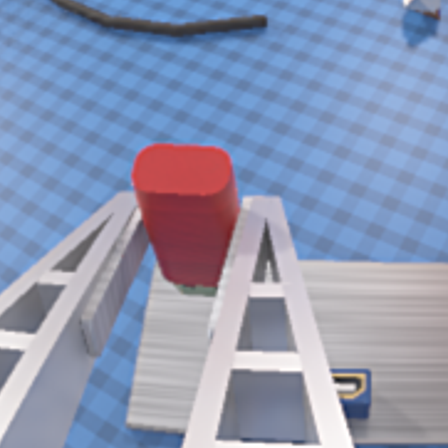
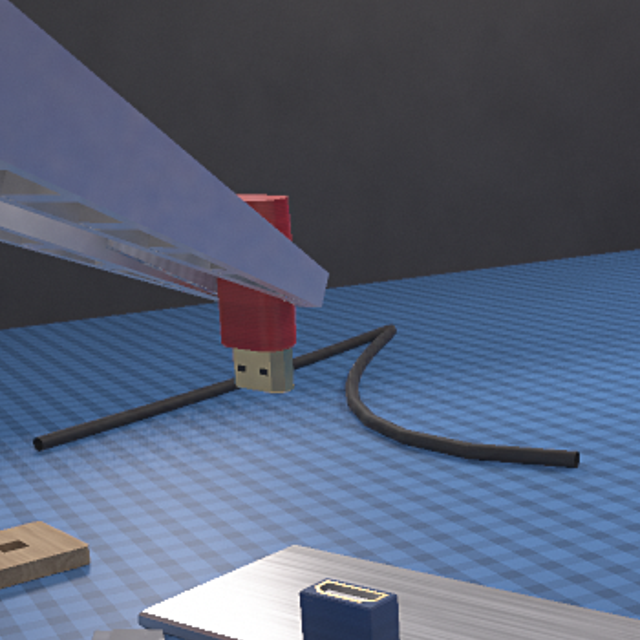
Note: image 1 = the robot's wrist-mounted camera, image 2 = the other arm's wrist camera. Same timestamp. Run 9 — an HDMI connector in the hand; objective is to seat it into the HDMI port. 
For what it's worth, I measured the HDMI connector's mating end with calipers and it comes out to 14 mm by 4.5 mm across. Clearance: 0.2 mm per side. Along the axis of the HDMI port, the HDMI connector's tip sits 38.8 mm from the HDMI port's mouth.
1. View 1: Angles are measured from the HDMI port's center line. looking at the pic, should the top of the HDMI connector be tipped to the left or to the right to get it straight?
left
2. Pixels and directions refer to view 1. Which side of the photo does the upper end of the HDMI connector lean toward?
The right.
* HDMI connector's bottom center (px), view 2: [261, 388]
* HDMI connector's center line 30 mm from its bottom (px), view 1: [188, 200]
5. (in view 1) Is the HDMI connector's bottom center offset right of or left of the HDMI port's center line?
Left
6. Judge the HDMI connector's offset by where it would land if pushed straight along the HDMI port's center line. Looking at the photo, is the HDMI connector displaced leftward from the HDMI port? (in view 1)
Yes
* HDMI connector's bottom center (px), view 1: [209, 287]
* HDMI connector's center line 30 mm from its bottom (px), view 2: [252, 241]
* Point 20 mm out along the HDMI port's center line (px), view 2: [342, 497]
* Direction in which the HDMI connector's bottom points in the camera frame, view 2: [0.04, 0.94, 0.32]
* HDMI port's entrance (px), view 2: [347, 592]
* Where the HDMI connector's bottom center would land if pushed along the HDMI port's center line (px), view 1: [233, 362]
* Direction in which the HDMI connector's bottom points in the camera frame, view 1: [-0.06, 0.65, 0.76]
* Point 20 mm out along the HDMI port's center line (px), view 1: [330, 352]
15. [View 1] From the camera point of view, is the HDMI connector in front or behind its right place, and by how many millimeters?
Behind, 10 mm
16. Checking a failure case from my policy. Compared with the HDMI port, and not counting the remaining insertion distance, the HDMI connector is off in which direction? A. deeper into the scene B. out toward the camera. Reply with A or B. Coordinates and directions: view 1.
A
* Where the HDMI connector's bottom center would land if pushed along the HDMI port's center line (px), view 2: [275, 564]
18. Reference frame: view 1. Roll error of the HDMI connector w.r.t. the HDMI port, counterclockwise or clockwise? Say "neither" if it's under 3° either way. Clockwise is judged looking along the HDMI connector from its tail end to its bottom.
neither
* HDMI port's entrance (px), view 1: [331, 385]
